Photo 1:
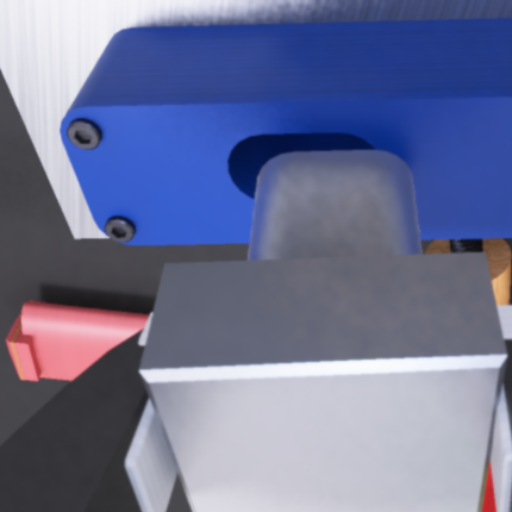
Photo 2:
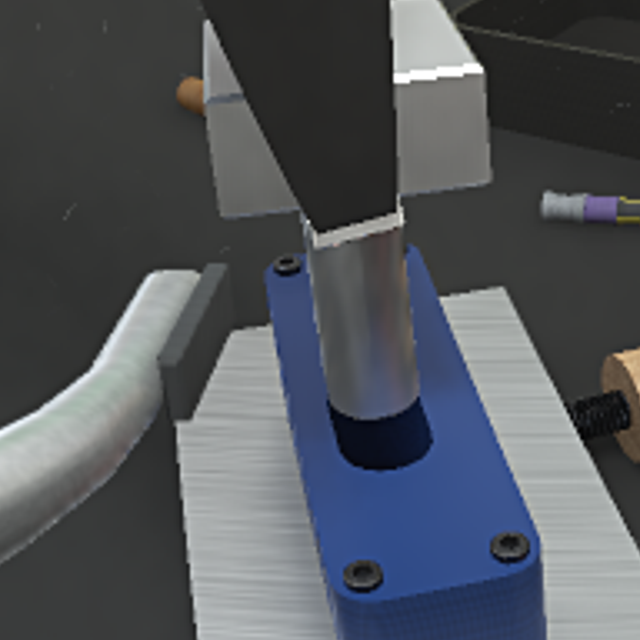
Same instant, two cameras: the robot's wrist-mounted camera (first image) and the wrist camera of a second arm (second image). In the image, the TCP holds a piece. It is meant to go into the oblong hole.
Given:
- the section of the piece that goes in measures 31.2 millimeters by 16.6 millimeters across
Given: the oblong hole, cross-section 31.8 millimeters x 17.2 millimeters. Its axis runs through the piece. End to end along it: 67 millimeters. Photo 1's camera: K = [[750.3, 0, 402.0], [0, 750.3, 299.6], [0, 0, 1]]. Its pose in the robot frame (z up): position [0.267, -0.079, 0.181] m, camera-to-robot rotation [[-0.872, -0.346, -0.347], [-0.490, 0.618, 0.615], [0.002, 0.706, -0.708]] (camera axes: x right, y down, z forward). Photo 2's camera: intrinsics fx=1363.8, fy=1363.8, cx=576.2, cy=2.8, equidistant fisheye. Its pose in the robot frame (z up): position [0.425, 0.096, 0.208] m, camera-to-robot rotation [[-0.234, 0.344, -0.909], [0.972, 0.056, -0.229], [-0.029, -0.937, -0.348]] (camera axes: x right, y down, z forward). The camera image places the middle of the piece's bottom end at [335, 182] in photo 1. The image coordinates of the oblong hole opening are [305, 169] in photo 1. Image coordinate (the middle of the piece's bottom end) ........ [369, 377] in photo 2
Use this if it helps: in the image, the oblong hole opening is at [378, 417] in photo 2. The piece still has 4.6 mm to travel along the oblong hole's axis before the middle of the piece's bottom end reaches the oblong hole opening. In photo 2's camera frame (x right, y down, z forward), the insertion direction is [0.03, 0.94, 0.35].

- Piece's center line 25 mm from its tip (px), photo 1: [335, 266]
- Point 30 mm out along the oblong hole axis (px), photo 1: [289, 268]
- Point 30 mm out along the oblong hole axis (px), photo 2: [360, 281]
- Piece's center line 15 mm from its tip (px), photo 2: [360, 308]
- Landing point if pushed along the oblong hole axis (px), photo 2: [372, 397]
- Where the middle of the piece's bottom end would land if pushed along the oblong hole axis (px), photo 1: [337, 169]

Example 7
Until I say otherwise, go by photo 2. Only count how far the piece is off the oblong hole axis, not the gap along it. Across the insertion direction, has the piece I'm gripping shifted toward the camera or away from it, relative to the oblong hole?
It has shifted away from the camera.

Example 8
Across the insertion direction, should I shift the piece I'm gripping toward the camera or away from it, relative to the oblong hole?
I should shift it toward the camera.

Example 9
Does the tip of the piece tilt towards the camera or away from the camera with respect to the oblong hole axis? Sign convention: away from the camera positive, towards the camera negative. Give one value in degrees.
-3.4

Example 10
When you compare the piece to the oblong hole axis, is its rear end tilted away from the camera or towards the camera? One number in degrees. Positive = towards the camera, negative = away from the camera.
-3.4

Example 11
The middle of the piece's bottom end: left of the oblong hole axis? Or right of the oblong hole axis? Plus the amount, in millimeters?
0.6 mm left

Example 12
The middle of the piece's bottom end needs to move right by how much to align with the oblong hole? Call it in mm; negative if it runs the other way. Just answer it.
0.6

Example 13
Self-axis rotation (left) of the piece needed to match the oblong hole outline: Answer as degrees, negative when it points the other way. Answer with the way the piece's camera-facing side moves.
-1.9

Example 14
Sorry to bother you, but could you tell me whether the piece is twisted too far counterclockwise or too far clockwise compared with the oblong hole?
Clockwise

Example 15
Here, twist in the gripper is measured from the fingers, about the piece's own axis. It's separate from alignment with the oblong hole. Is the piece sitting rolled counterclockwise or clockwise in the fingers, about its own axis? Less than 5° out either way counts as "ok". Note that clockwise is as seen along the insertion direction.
ok
